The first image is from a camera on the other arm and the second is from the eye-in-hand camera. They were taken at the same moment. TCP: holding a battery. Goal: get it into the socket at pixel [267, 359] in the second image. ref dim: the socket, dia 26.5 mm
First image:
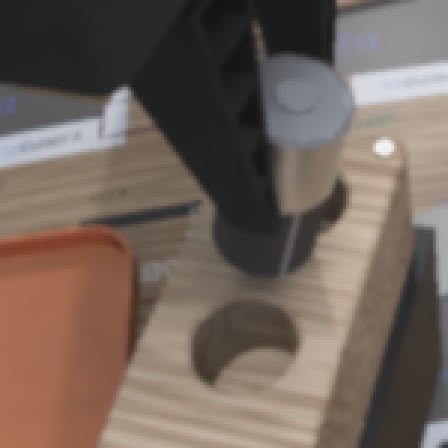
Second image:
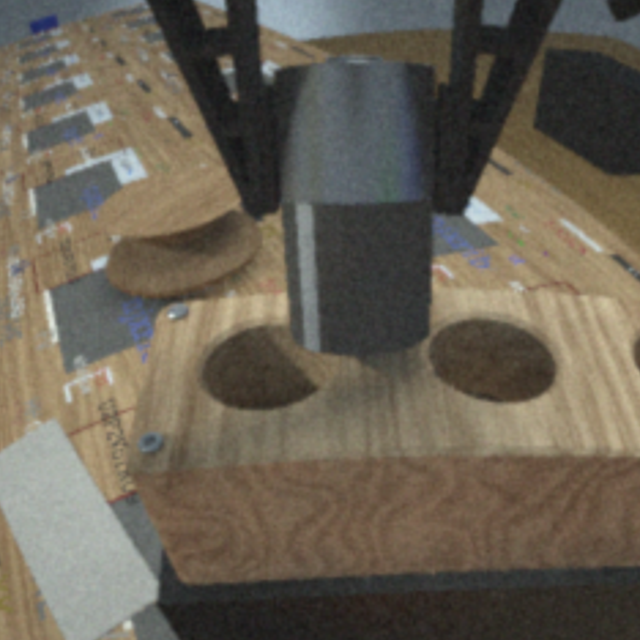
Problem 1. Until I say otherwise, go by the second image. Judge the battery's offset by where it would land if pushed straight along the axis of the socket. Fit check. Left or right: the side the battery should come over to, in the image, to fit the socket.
Left
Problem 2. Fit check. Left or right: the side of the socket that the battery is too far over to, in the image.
Right
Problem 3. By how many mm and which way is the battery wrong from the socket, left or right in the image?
18 mm right
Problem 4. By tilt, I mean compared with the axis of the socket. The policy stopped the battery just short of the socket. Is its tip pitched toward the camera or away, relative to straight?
Its tip is pitched toward the camera.
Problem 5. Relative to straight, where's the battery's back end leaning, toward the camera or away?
It's leaning away from the camera.
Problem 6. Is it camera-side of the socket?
Yes.
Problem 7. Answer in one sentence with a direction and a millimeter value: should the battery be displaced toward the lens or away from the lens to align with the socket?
It should be displaced 3 mm away from the lens.
